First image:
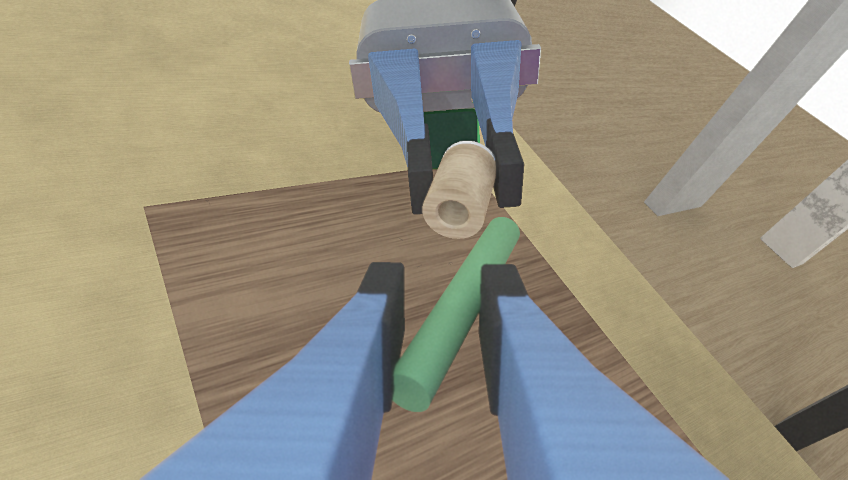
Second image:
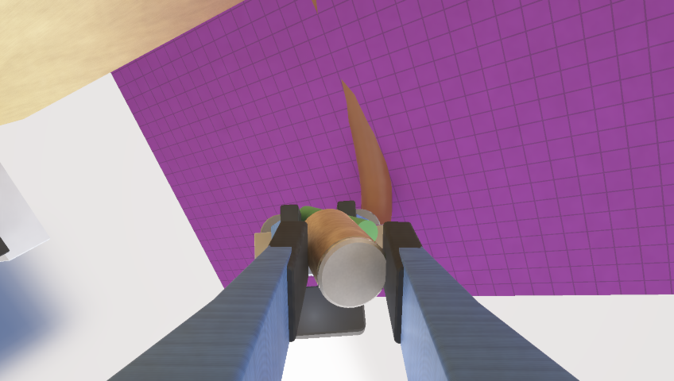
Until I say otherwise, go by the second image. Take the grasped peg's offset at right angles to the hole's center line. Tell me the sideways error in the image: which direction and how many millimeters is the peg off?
Right, 19.2 mm
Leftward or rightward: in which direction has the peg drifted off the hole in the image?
Rightward
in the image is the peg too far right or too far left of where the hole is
too far right
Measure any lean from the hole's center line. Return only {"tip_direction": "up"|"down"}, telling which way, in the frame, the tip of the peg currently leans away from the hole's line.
{"tip_direction": "up"}
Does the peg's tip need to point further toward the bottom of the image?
Yes
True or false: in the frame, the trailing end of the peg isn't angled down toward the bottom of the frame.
False
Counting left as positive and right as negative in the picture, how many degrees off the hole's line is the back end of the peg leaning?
9.1°
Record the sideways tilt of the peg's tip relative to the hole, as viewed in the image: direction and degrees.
Right, 9.1°
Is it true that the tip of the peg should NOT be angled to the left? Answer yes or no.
no
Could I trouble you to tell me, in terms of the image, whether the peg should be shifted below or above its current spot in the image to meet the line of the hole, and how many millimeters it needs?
Above, 3.6 mm
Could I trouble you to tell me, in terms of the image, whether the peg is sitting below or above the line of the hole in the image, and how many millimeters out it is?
Below, 3.6 mm
